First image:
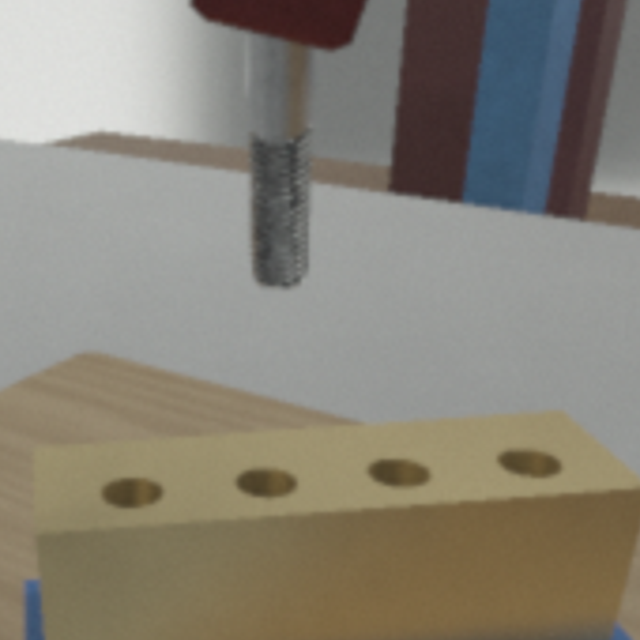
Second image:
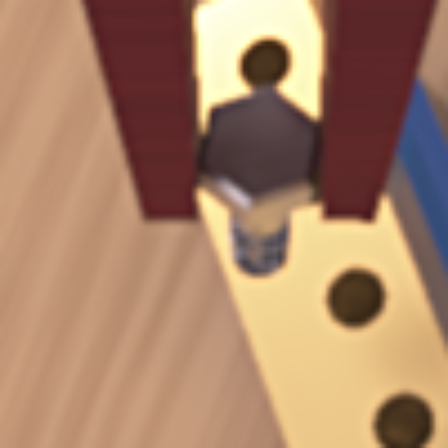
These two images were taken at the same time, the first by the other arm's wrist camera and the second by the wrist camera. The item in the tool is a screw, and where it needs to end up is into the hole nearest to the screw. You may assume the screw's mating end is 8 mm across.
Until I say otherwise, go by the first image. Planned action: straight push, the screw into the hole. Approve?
No. Swing the screw's rear end 20 degrees to the far side, pivoting on its tip. Shift the screw 0.6 mm left and 3.6 mm to the near side. Then slide it straight in.
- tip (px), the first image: [279, 274]
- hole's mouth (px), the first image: [266, 482]
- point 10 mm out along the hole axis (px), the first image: [268, 422]
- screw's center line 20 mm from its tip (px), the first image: [280, 142]
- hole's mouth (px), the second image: [355, 297]
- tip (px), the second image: [259, 250]
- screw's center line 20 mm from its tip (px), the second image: [259, 209]
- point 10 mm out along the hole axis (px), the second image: [335, 283]
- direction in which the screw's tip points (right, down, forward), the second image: [0.02, 0.12, 0.99]
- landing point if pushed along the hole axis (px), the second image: [332, 298]
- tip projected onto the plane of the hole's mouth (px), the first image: [271, 471]
